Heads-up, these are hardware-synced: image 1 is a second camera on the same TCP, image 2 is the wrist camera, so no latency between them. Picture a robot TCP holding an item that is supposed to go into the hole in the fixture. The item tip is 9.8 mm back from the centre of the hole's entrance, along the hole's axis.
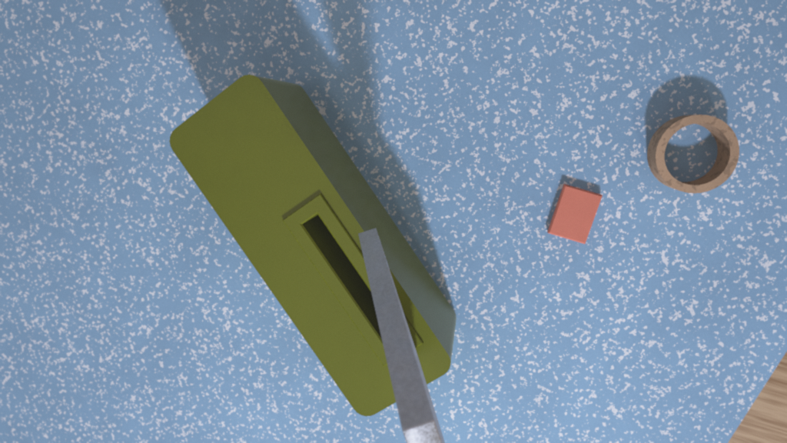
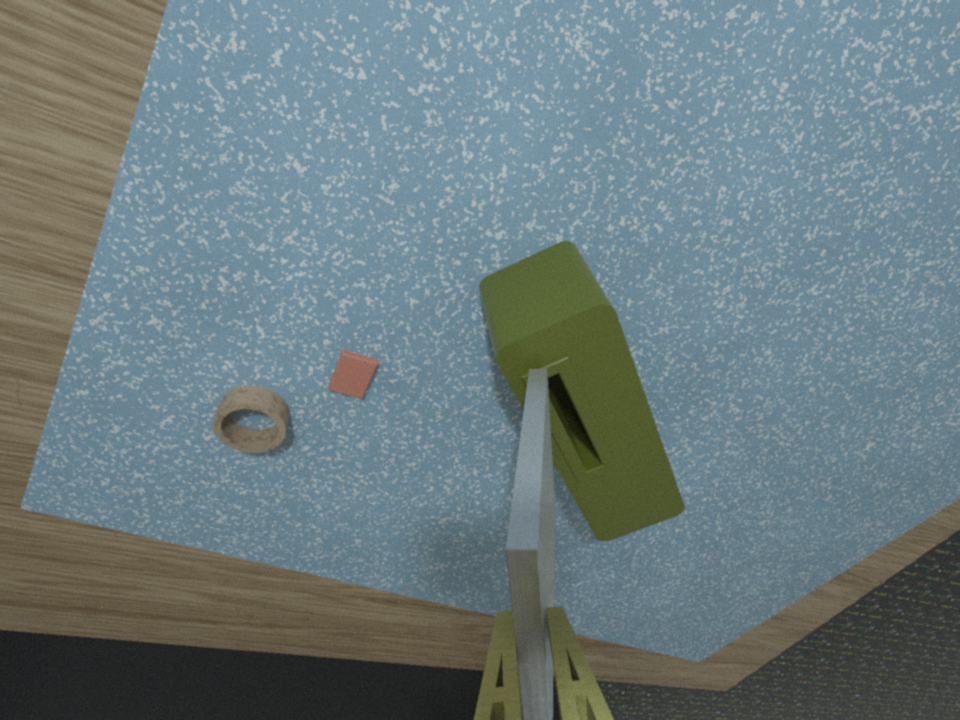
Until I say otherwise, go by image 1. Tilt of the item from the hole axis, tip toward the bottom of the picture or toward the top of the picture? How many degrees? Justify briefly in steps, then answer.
Tip at (389, 298)
50 mm back along its center line: (415, 391)
If it were straight, that would be at (360, 355)
The difference has a component of 37.0 px toward the bottom of the picture
At about 3.47 px/mm, that's 37.0 / 3.47 = 10.7 mm
Its tail end leans asin(10.7 / 50) = 12° that way, so its tip points toward the top of the picture
So: 12 degrees up

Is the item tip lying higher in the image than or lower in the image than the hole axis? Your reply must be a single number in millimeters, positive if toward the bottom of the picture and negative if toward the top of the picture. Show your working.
Tip at (389, 298), hole at (352, 281)
Gap along the axis ≈ 9.8 mm
Pushed straight in, it lands at (394, 290)
Its miss has a component of 7.1 px toward the bottom of the picture
Scale that way ≈ 2.59 px/mm
Offset = 7.1 / 2.59 = 2.7 mm
So: 2.7

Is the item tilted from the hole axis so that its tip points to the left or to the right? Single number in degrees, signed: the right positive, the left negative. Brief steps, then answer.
Tip at (389, 298)
50 mm back along its center line: (415, 391)
If it were straight, that would be at (360, 355)
The difference has a component of 53.1 px to the right
At about 3.66 px/mm, that's 53.1 / 3.66 = 14.5 mm
Its tail end leans asin(14.5 / 50) = 17° that way, so its tip points to the left
So: -17

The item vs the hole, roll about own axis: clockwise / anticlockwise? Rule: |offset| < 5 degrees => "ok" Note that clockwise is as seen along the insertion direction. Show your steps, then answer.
Across its tip, its midline runs from (381, 301) to (398, 296)
Matched to the hole, that would run from (382, 303) to (397, 294)
So it's rolled about 19° clockwise
So: Clockwise
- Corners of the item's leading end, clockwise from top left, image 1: (358, 233), (375, 227), (418, 357), (402, 362)
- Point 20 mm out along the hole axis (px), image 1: (339, 298)
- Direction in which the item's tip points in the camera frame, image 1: [-0.15, -0.38, 0.91]
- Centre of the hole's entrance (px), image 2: (573, 427)
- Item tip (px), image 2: (542, 438)
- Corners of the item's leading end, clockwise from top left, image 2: (529, 368), (547, 368), (554, 501), (538, 501)
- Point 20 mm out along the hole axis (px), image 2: (588, 465)
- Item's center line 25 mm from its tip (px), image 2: (540, 476)
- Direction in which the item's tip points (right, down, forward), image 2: [0.13, -0.37, 0.92]
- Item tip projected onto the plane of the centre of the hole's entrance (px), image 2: (537, 420)

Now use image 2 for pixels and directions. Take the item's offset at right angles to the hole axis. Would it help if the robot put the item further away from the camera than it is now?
Yes

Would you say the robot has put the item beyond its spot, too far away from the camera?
No
